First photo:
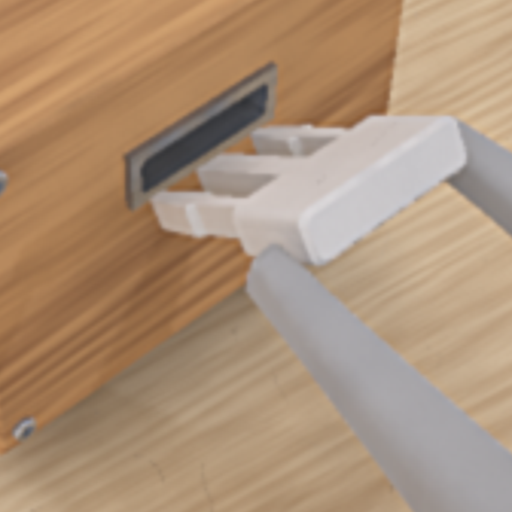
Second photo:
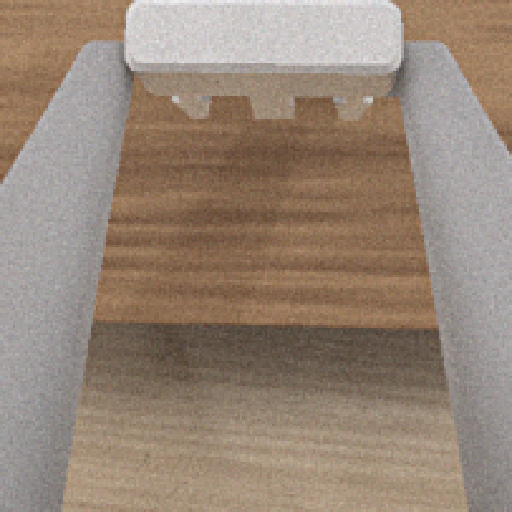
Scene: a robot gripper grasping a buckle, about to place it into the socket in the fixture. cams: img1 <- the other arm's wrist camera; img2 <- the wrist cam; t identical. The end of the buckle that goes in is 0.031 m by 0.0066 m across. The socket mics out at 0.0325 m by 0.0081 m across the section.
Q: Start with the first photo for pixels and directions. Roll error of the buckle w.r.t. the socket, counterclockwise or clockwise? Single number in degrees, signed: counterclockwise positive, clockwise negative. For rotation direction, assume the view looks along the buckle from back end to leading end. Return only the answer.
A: 1
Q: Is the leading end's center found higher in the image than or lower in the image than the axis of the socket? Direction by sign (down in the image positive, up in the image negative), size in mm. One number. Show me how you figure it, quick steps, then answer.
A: Leading end at (213, 177), socket at (205, 137)
Gap along the axis ≈ 4.5 mm
Pushed straight in, it lands at (195, 165)
Its miss has a component of 28.9 px down in the image
Scale that way ≈ 5.48 px/mm
Offset = 28.9 / 5.48 = 5.3 mm
=> 5.3
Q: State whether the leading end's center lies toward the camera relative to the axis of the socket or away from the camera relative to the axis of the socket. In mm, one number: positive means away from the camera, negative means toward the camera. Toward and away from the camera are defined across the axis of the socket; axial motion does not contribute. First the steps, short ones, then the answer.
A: The first photo: leading end at (213, 177), socket at (205, 137)
The second photo: leading end at (274, 98), socket at (290, 58)
Let g be the gap along the axis, d the offset away from the first photo's camera, and s the offset downward in the first photo
s ≈ 5.3 mm
In the first photo it looks 5.2 mm out along the axis: 0.85 g + 0.53 d - 0.01 s = 5.2
In the second photo it looks -2.7 mm across the axis (right is positive): 0.6 d - 0.8 s = -2.7
Solving: g = 4.6 mm, d = 2.6 mm
=> 2.6
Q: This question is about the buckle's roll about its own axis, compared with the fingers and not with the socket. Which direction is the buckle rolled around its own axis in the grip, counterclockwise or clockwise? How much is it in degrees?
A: Clockwise, 1 degree
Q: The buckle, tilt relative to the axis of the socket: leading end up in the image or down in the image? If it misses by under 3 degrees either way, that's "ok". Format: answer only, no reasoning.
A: Down
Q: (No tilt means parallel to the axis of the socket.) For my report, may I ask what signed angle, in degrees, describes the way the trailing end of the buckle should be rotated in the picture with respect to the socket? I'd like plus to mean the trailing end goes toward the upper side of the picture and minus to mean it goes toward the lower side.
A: -17°
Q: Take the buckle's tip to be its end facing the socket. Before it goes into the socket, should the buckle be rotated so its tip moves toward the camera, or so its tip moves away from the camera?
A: It should be rotated so its tip moves toward the camera.
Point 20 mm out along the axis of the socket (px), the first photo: (286, 190)
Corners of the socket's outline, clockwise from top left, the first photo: (140, 162), (268, 80), (266, 114), (141, 196)
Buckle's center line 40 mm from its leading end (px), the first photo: (361, 187)
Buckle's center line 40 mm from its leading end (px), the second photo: (264, 44)
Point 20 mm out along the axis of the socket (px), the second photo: (291, 102)
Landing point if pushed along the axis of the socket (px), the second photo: (274, 88)
